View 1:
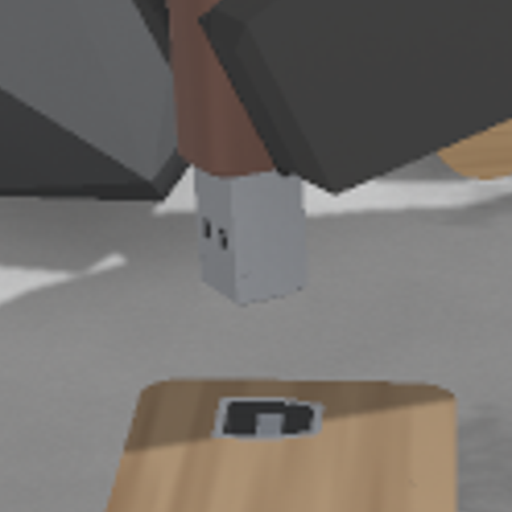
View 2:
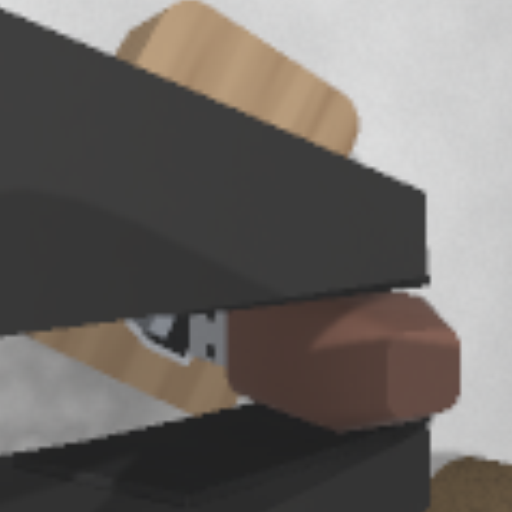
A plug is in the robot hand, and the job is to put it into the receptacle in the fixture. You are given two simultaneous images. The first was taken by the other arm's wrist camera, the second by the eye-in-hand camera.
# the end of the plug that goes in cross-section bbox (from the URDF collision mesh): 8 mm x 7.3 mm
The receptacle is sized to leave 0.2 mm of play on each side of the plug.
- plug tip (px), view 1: (256, 287)
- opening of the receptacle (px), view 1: (269, 418)
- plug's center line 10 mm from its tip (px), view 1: (250, 179)
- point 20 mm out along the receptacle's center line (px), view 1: (267, 208)
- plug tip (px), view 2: (220, 324)
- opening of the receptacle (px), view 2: (171, 309)
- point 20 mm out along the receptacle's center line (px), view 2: (243, 324)
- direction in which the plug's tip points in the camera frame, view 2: [-0.54, -0.01, 0.84]
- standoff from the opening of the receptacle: 12.5 mm
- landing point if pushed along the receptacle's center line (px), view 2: (177, 314)
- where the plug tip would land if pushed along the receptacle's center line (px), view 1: (258, 417)
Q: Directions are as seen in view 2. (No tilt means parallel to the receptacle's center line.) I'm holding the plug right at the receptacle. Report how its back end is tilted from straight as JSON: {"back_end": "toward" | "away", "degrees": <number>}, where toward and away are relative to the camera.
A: {"back_end": "away", "degrees": 2}
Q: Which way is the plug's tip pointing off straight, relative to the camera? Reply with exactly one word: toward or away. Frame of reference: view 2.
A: toward
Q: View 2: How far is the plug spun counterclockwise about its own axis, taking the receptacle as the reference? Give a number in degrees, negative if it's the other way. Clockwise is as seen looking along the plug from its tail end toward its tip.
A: +28
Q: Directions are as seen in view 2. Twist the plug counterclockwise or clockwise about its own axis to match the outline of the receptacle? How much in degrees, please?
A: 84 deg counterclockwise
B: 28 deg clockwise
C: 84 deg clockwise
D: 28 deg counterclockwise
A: B
